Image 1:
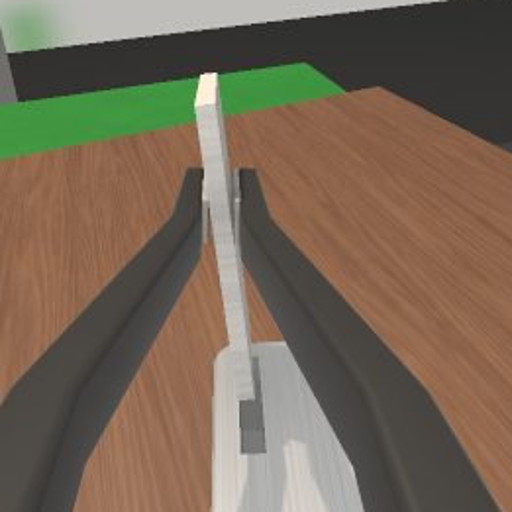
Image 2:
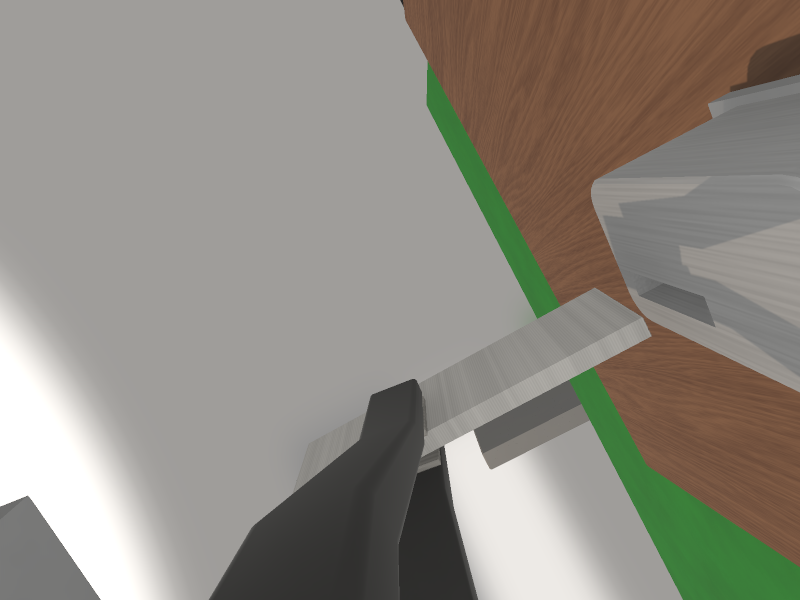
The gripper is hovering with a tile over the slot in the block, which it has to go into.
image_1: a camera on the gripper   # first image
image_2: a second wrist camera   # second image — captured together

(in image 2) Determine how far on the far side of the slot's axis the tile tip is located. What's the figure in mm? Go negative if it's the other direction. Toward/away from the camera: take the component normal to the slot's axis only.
+7.8
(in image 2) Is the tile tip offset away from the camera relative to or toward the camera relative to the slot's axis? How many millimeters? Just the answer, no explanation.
7.8 mm away
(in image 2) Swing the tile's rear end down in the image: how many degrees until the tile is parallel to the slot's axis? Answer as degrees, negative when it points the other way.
-1
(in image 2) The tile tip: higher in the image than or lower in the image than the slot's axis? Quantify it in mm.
2.3 mm higher
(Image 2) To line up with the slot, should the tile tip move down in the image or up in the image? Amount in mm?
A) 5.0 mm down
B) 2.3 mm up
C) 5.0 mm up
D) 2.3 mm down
D
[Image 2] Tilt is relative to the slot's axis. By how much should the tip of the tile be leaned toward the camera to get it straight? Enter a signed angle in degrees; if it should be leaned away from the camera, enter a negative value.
-5°
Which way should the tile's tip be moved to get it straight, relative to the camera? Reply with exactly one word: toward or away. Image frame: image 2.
away
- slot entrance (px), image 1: [250, 400]
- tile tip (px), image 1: [244, 359]
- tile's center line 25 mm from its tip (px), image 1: [235, 297]
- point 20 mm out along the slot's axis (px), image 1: [247, 355]
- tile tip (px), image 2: [620, 309]
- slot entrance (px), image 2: [667, 296]
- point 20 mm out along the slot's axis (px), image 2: [592, 334]
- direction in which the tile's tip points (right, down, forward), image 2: [0.86, -0.49, -0.12]
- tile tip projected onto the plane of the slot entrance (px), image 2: [651, 293]
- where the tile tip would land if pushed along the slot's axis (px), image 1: [245, 377]
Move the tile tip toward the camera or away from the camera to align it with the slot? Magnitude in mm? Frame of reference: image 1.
8.1 mm toward
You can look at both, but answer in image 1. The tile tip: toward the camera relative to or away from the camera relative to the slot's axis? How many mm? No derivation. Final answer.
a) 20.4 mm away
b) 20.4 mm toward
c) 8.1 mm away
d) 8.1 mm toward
c
